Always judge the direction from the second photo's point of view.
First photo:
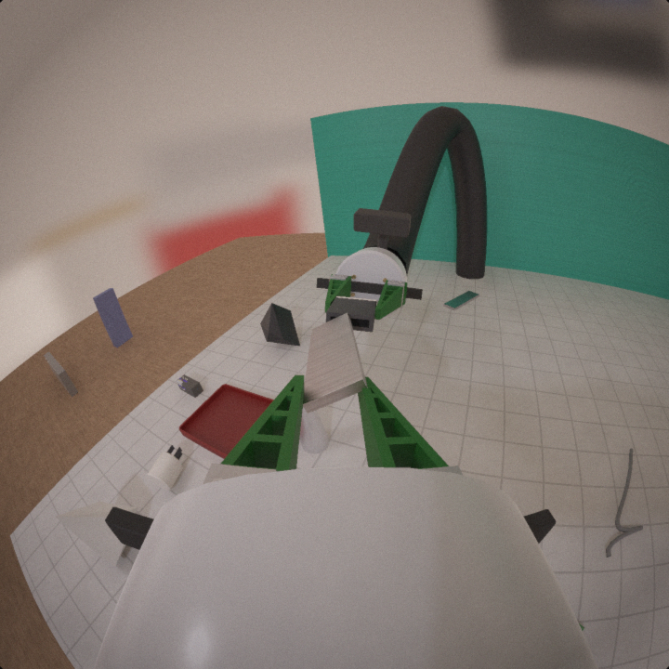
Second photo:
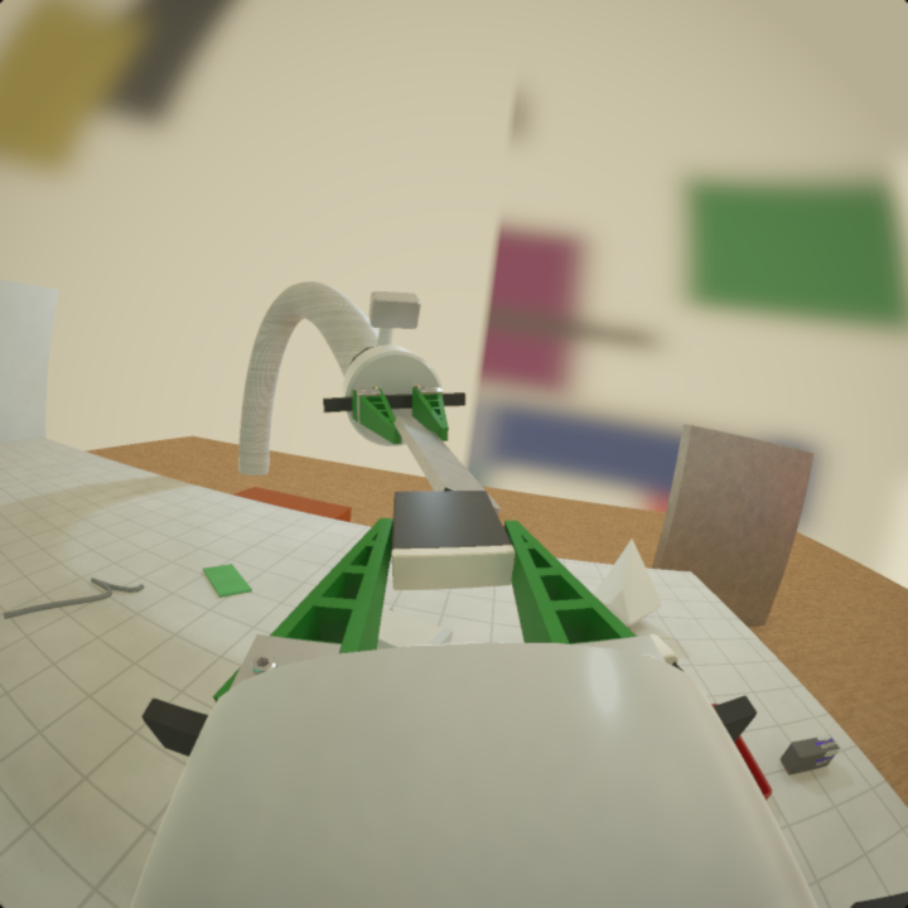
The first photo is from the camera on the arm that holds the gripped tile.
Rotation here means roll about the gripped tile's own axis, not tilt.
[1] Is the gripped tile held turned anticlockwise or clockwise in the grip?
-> Clockwise

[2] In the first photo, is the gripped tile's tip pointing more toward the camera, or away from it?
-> Away

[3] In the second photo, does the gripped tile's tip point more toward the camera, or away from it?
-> Toward
